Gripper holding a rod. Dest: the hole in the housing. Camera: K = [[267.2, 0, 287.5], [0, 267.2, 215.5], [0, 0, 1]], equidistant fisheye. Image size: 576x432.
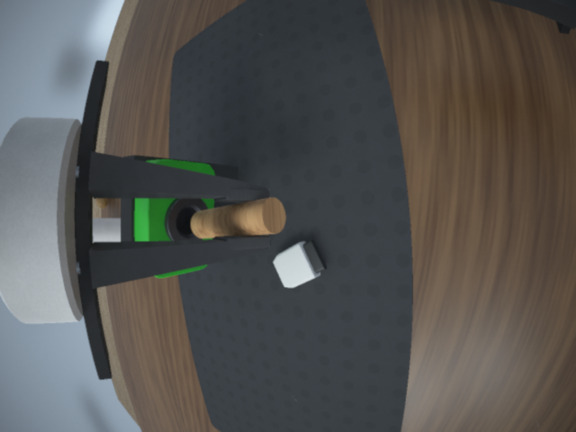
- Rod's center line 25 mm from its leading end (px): (228, 221)
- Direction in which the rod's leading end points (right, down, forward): [-0.79, 0.09, 0.60]
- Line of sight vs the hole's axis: 36.4°
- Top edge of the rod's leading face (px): (204, 211)
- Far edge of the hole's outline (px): (200, 224)
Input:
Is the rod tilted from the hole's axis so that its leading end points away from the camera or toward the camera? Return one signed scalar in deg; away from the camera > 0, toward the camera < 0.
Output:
6.2
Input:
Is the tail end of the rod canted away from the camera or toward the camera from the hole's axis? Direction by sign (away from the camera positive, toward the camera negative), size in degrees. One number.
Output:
-6.2
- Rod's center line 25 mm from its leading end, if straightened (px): (230, 231)
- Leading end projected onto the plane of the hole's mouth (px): (190, 221)
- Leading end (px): (202, 224)
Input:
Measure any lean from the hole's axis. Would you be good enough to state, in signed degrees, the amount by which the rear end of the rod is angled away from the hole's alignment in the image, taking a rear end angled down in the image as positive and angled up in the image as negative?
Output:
-11.8°
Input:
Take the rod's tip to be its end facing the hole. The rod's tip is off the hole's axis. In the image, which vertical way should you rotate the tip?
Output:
Up
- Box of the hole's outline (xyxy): [178, 207, 200, 235]
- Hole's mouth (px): (190, 221)
